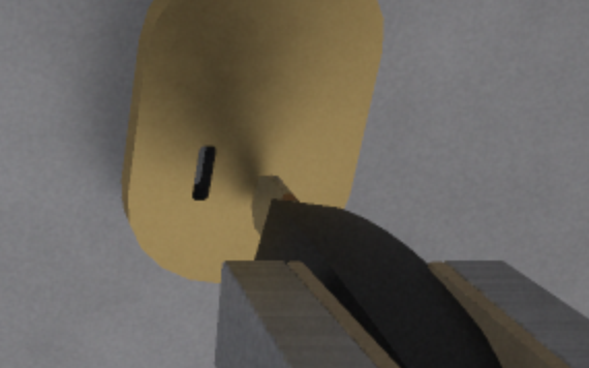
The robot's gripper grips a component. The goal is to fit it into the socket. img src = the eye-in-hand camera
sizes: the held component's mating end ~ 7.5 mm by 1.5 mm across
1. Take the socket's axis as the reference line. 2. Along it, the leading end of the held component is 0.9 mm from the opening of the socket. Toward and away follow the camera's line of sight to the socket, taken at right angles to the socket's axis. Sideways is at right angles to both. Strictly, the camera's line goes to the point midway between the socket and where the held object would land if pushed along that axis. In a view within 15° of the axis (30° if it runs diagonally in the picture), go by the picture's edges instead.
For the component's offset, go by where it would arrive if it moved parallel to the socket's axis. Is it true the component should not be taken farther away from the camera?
Yes
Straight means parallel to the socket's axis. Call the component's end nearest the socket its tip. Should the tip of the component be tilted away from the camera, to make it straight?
No
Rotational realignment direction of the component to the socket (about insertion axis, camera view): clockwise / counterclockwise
counterclockwise
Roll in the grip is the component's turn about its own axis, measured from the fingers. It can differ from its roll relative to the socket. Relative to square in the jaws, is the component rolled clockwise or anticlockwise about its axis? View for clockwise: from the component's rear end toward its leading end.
clockwise
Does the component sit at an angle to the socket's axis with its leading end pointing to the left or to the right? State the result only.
left
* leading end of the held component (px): [258, 191]
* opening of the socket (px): [204, 173]
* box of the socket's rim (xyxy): [192, 145, 216, 200]
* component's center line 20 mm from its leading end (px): [318, 270]
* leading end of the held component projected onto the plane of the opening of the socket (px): [256, 188]
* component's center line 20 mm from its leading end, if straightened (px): [317, 291]
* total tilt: 8°
